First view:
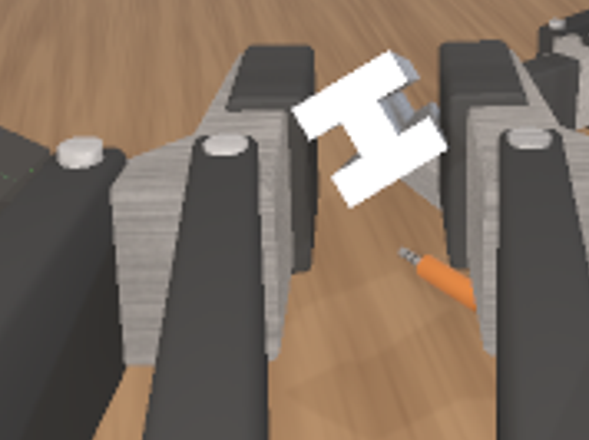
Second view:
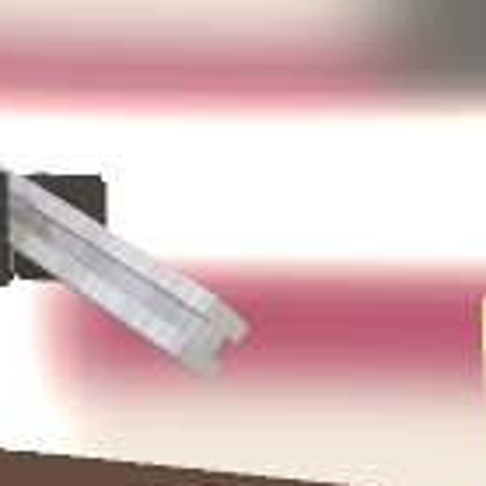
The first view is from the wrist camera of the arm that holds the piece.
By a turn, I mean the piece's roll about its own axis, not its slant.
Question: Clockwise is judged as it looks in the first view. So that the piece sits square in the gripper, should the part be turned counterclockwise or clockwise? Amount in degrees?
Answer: 30° clockwise
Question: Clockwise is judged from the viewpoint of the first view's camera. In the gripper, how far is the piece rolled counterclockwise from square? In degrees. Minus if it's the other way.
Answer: 30
